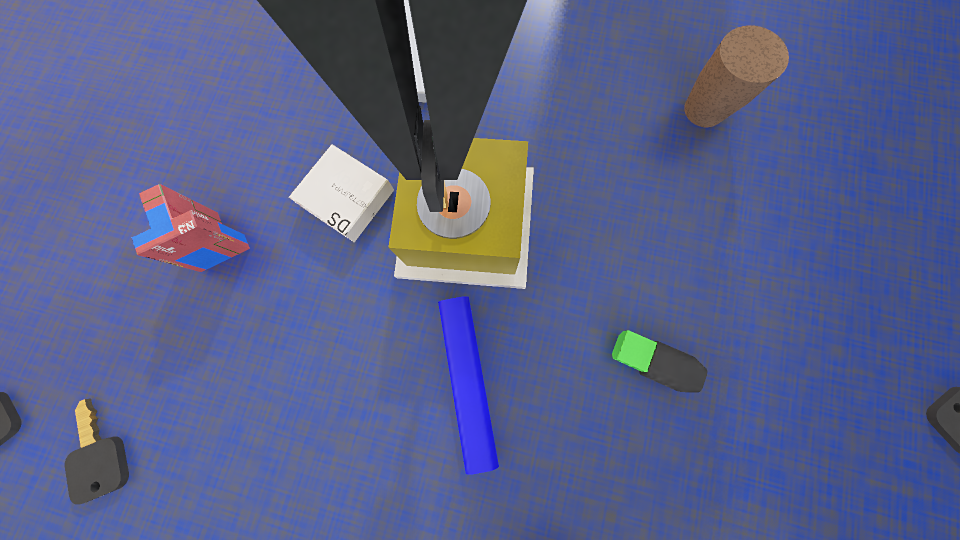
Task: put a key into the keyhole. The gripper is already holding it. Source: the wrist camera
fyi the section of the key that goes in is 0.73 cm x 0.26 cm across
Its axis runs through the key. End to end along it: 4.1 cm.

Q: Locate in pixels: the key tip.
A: (444, 206)

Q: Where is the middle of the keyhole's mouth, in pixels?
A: (453, 202)

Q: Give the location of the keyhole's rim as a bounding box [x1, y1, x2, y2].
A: [447, 191, 459, 212]

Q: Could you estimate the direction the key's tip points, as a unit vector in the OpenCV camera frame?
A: [0.00, 0.21, 0.98]

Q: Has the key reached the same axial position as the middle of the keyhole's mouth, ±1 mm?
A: Yes

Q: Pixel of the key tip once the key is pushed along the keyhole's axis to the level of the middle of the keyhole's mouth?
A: (444, 206)

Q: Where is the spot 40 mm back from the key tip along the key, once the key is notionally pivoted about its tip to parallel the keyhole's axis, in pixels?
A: (425, 150)

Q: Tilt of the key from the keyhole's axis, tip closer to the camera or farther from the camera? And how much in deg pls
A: Farther, 1°

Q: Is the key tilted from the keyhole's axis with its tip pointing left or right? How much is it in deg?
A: Left, 1°

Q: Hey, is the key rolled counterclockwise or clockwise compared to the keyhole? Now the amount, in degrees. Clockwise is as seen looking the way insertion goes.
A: Counterclockwise, 5°
